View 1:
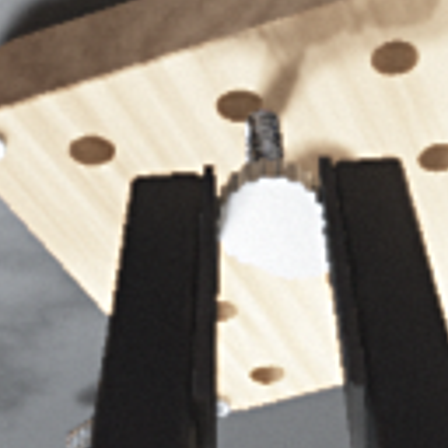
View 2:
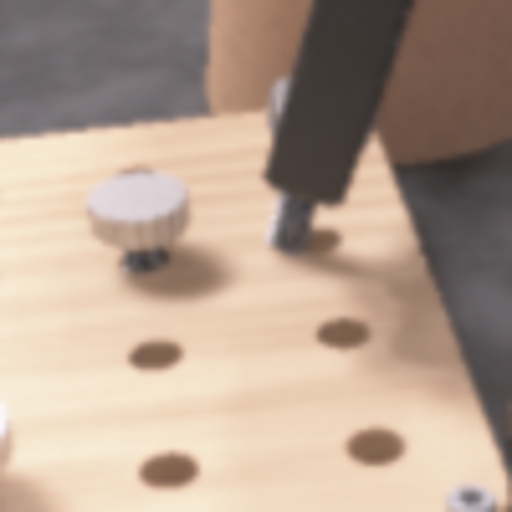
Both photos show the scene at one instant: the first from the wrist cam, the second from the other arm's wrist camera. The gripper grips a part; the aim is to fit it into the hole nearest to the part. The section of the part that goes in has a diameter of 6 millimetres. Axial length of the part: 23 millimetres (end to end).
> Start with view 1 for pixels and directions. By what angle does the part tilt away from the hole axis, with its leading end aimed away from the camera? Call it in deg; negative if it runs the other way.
16
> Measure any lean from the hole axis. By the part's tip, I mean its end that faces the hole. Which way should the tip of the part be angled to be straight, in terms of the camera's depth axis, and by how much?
Toward the camera, 16°
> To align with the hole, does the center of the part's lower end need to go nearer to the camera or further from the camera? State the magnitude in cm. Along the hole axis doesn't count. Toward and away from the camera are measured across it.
nearer, 0.37 cm
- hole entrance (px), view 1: (239, 105)
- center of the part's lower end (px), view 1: (262, 125)
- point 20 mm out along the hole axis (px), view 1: (241, 216)
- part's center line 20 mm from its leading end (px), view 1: (269, 207)
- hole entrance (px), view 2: (317, 239)
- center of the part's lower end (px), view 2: (286, 244)
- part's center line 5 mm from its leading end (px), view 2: (294, 215)
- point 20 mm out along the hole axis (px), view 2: (312, 110)
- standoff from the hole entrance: 0.08 cm
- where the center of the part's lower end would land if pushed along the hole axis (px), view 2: (286, 250)
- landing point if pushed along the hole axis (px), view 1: (262, 121)
